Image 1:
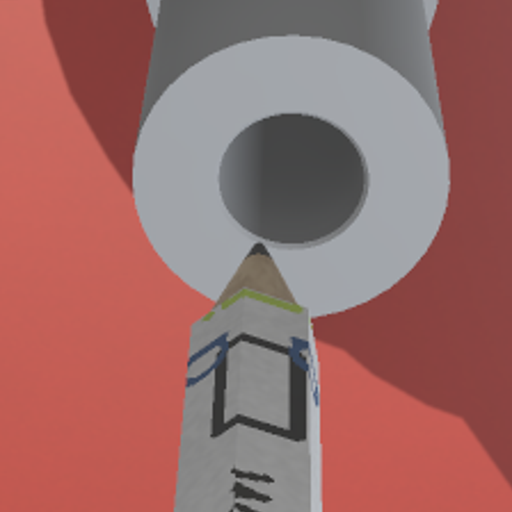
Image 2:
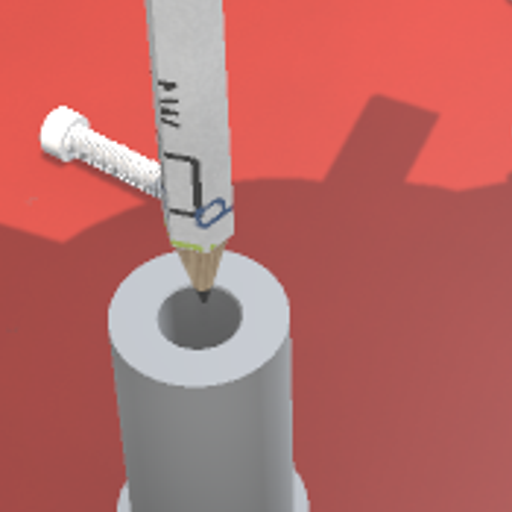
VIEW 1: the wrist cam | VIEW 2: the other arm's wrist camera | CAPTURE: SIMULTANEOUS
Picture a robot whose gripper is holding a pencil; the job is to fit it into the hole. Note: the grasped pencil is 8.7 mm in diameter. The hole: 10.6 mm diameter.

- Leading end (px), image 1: (259, 248)
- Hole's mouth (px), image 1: (291, 181)
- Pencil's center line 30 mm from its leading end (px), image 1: (250, 501)
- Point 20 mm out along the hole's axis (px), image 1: (290, 322)
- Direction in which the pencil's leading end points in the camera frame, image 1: [-0.04, -0.41, 0.91]
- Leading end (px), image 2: (204, 300)
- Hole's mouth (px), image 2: (198, 315)
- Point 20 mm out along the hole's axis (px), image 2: (190, 204)
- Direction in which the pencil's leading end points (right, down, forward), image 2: [0.02, 0.62, 0.79]
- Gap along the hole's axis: 6.1 mm
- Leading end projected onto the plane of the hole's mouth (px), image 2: (206, 333)
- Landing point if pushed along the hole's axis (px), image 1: (260, 207)

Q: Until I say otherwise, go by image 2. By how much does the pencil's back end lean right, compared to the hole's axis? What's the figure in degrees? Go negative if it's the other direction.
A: 0

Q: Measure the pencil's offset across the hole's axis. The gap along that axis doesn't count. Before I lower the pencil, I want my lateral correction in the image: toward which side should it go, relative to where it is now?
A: The left.

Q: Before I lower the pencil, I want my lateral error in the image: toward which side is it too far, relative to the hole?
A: The right.

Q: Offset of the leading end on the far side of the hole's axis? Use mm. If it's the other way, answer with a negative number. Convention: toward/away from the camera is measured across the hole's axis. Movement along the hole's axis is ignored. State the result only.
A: -3.0

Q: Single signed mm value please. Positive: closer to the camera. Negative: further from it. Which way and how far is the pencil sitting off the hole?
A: 3.0
